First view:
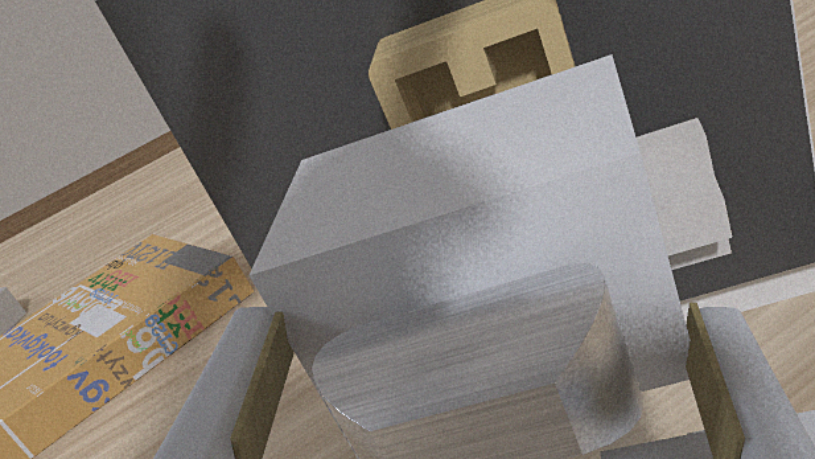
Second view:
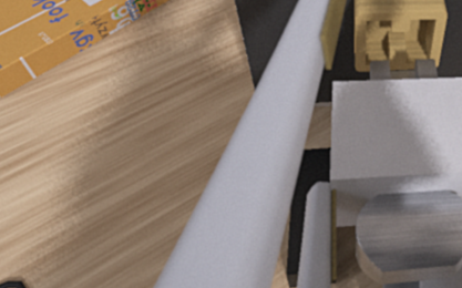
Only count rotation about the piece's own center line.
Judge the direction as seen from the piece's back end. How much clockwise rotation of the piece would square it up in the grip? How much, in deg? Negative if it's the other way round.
19

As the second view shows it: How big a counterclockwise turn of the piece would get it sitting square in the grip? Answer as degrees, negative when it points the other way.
-19

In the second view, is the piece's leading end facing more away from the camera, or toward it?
away
